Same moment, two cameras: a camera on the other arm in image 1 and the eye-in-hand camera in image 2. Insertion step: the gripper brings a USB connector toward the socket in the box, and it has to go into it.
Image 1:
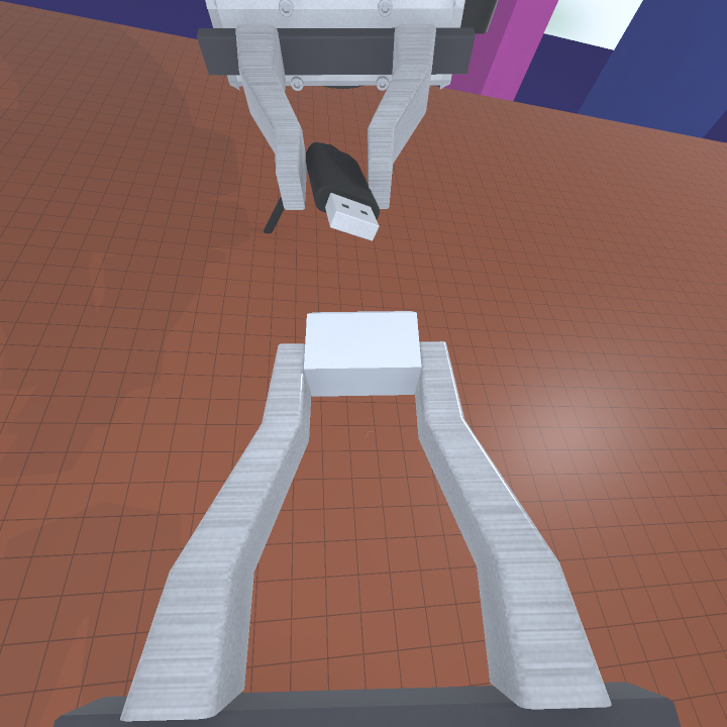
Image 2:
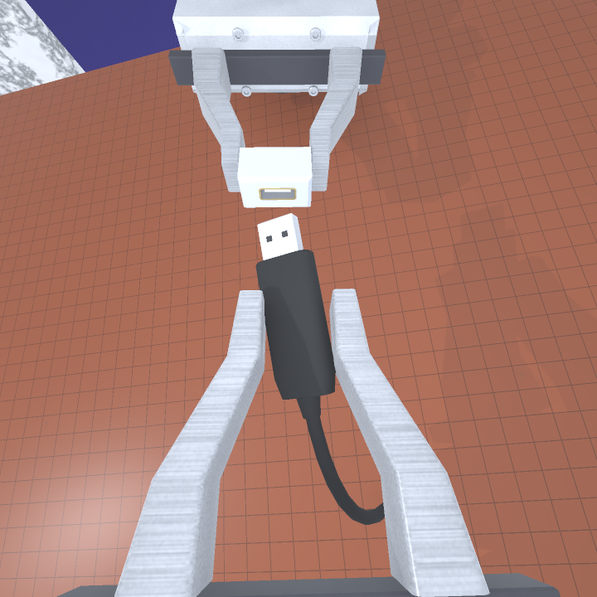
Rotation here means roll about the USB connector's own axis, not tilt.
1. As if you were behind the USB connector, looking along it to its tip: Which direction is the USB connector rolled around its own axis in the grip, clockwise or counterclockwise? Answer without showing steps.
Counterclockwise
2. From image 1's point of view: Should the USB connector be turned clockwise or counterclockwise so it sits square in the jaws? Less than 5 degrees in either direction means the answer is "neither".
Counterclockwise
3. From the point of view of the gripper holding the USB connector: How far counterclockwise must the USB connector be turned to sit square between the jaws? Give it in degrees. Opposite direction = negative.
-24
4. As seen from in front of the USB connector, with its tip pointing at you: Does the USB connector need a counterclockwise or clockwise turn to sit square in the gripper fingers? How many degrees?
Counterclockwise, 24 degrees
